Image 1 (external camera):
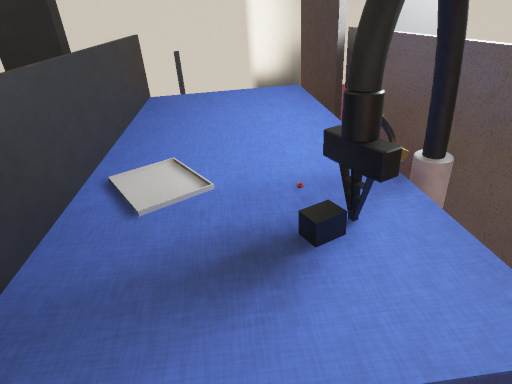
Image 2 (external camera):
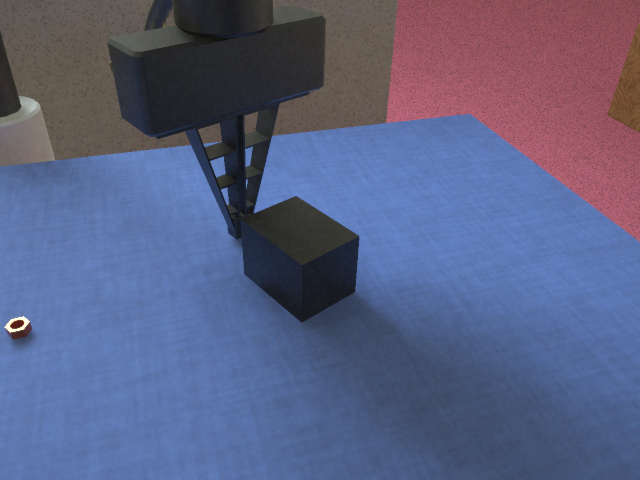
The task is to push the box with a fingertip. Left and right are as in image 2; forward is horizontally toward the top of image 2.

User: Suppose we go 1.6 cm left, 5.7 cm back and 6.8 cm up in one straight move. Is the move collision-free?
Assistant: Yes.
